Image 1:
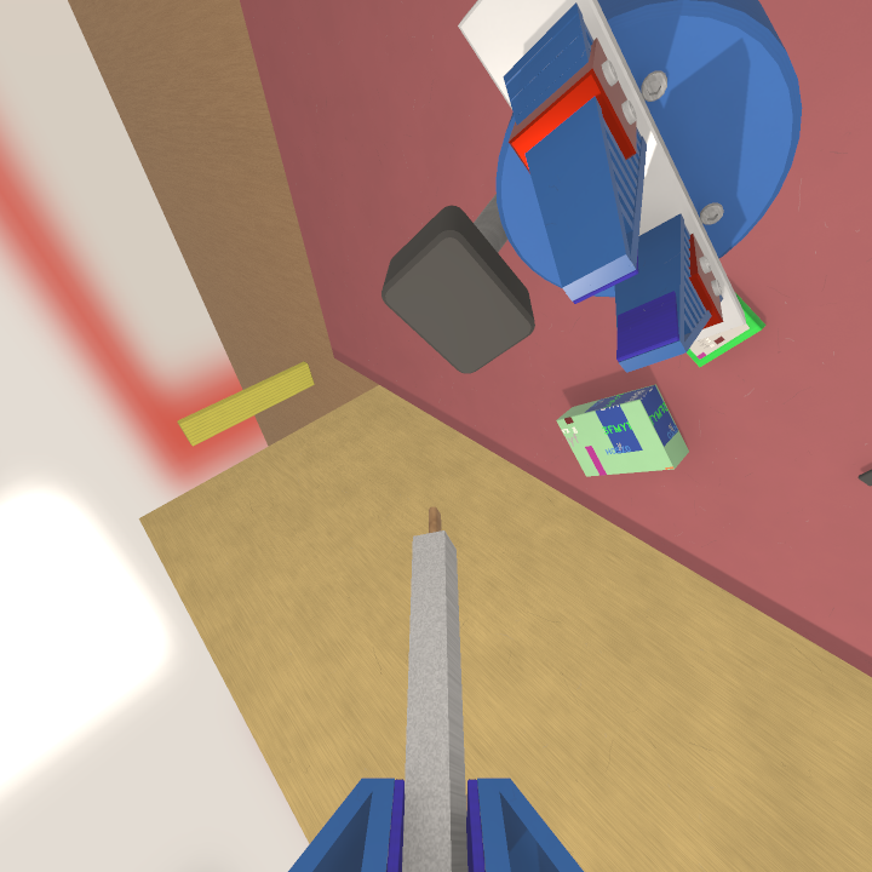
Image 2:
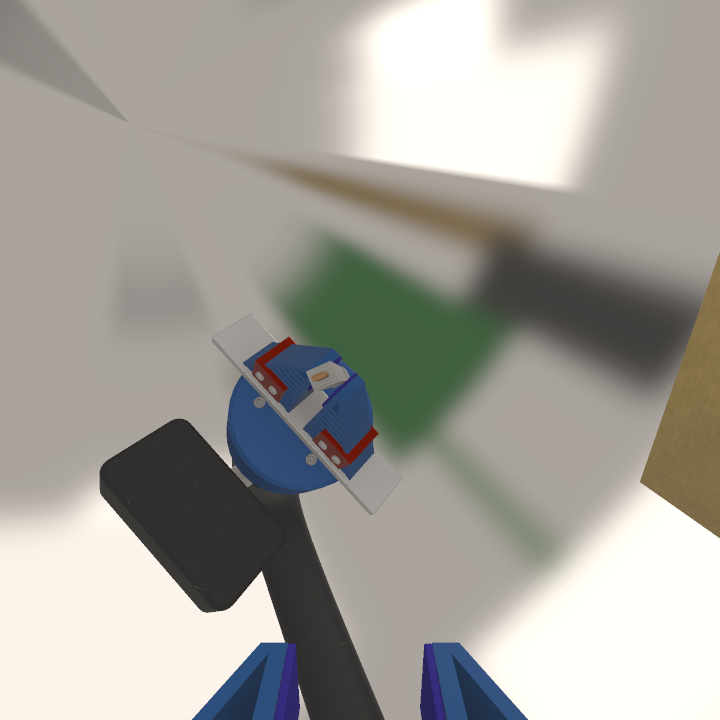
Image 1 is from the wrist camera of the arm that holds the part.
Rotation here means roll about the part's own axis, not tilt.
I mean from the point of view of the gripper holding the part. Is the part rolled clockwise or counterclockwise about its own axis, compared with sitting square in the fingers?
Counterclockwise
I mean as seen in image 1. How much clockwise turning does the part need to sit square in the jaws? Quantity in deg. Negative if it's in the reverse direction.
19
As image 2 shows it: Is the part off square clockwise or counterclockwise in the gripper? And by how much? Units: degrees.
Clockwise, 19 deg
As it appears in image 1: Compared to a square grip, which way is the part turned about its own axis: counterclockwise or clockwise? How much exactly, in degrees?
Counterclockwise, 19 deg
